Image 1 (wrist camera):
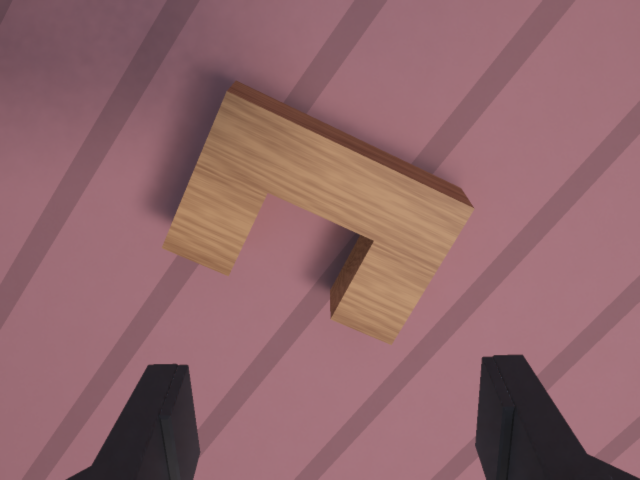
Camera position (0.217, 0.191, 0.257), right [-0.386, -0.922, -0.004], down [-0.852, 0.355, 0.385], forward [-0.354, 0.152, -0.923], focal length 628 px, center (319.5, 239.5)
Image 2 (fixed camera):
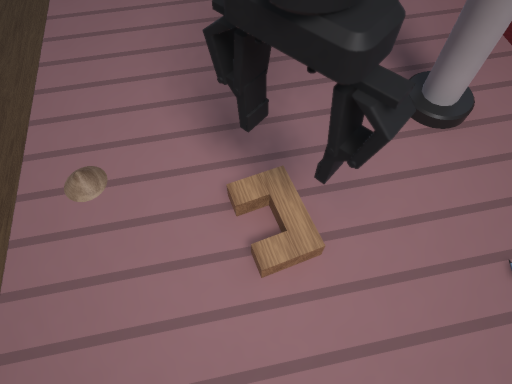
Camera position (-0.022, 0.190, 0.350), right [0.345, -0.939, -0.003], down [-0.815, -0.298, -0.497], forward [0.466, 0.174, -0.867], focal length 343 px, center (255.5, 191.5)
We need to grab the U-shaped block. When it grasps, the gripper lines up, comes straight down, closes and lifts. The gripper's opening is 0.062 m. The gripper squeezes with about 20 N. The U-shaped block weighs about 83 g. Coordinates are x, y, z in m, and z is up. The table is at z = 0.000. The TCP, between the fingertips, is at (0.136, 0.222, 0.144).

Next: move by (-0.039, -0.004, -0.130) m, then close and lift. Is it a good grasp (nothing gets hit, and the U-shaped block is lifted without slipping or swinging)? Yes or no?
Yes
